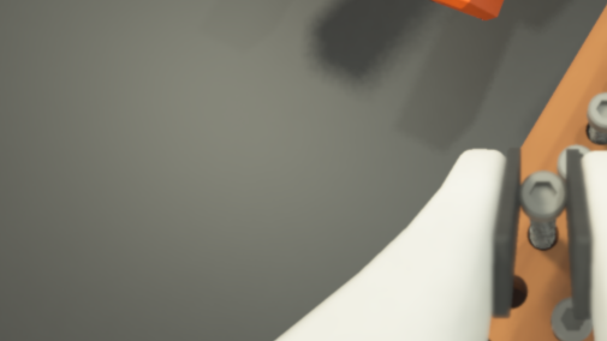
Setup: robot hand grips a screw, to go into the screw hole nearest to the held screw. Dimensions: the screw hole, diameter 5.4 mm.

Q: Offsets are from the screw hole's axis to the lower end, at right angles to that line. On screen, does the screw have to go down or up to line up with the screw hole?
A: Up
